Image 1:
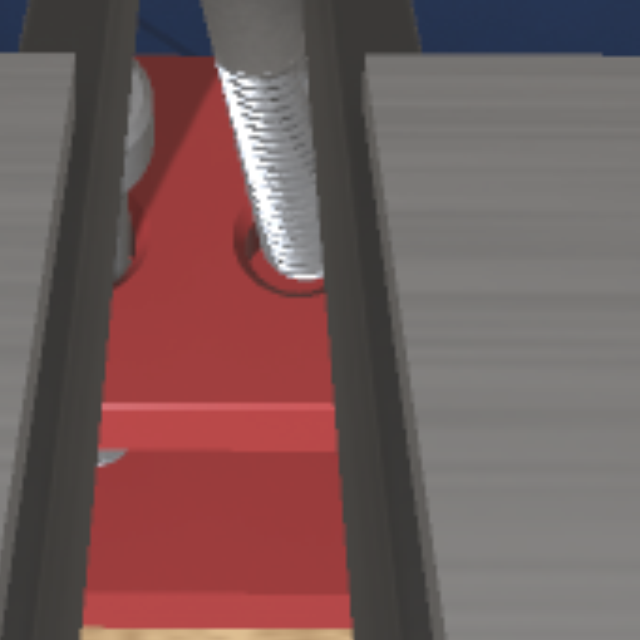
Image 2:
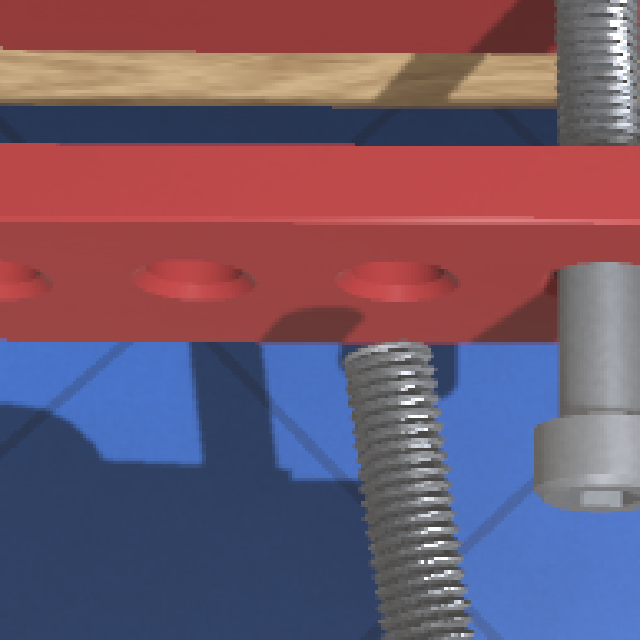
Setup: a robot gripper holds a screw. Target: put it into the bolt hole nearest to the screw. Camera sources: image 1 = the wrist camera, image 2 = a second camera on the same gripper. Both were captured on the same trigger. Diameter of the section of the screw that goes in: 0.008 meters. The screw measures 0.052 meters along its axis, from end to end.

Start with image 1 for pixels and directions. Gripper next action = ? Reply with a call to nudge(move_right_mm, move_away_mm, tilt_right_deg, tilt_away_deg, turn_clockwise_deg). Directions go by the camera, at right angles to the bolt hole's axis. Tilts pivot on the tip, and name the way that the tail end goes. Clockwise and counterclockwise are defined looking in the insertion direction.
nudge(-1.0, 5.3, 9, 0, 0)
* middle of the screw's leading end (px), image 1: (308, 238)
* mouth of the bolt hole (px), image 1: (297, 237)
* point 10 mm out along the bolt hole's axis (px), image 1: (300, 169)
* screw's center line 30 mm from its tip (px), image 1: (256, 7)
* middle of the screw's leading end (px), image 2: (386, 354)
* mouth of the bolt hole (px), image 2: (397, 282)
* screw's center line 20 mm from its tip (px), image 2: (420, 581)
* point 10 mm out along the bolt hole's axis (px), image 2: (395, 388)
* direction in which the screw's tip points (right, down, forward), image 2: [-0.15, -0.95, 0.26]
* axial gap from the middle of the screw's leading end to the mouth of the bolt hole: 8.4 mm
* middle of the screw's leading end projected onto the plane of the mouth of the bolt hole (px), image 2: (388, 261)
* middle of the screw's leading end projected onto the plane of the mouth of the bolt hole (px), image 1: (305, 295)
